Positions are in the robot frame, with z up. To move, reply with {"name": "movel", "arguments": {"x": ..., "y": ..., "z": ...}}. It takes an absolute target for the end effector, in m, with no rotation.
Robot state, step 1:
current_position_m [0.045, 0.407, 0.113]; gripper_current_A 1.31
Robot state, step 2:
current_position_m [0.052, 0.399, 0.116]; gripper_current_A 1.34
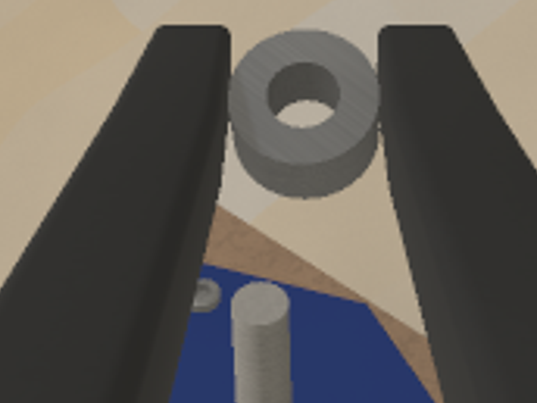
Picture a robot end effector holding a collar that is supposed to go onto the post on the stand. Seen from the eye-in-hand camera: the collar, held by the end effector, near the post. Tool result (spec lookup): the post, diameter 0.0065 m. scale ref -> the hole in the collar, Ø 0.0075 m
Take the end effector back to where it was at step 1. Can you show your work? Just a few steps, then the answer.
Now at [0.052, 0.399, 0.116]
Move by [-0.007, 0.008, -0.003]
x: 0.052 - 0.007 = 0.045
y: 0.399 + 0.008 = 0.407
z: 0.116 - 0.003 = 0.113
Final answer: {"name": "movel", "arguments": {"x": 0.045, "y": 0.407, "z": 0.113}}

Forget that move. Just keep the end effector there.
{"name": "movel", "arguments": {"x": 0.052, "y": 0.399, "z": 0.116}}
